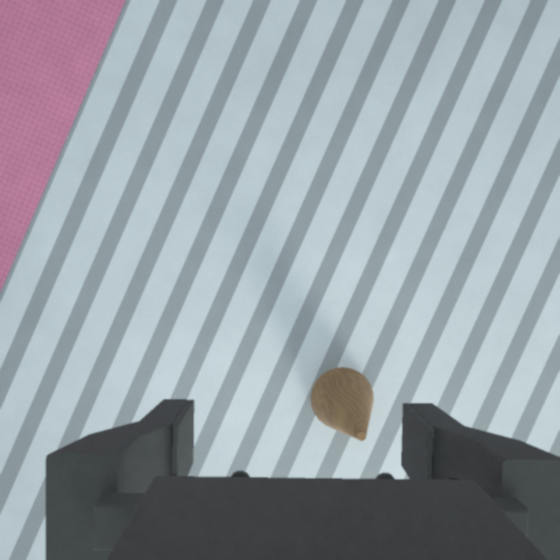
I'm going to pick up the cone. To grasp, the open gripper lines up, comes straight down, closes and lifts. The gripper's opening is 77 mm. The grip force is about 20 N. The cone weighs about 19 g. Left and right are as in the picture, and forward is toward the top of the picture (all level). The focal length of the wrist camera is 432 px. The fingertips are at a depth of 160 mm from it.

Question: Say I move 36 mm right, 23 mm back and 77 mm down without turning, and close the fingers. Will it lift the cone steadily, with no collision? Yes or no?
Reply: Yes

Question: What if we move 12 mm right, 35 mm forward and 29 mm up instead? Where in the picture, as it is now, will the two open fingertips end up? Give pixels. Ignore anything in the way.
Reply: (217, 352) and (470, 356)

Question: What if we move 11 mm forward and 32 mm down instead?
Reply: (207, 378) and (380, 380)

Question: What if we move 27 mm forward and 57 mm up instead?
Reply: (148, 409) and (472, 414)
